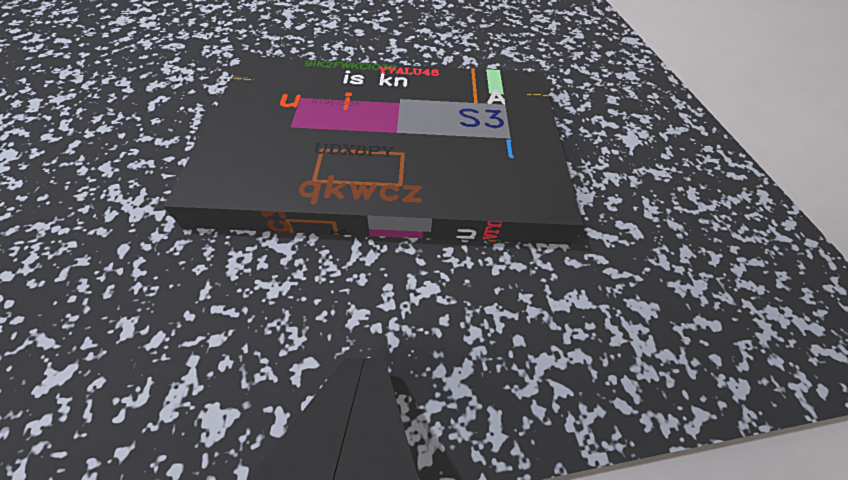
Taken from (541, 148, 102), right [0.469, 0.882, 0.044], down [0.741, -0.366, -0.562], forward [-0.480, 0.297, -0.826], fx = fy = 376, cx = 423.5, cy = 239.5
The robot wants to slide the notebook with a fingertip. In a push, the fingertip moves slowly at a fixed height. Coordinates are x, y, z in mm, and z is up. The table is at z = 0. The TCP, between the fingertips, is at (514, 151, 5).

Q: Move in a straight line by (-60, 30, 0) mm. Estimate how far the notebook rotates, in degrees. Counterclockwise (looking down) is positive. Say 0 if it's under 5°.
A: 0

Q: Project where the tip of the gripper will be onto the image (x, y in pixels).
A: (377, 177)

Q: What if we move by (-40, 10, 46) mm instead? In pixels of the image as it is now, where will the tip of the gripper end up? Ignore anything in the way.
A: (314, 116)
